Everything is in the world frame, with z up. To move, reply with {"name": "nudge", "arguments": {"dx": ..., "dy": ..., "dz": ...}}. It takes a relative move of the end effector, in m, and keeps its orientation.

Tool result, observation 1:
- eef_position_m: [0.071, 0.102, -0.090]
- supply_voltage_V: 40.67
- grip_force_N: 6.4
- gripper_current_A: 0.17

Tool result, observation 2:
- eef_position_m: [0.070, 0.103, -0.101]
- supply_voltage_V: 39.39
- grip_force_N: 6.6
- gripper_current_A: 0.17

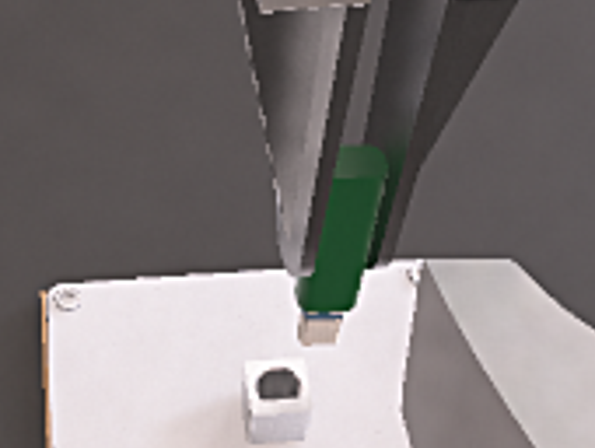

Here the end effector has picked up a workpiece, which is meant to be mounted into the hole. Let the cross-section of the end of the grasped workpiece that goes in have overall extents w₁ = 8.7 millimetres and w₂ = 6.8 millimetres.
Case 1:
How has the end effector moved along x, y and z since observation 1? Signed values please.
[-0.001, 0.001, -0.011]
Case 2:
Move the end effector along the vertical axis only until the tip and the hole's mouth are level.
{"name": "nudge", "arguments": {"dx": 0.000, "dy": 0.000, "dz": -0.015}}
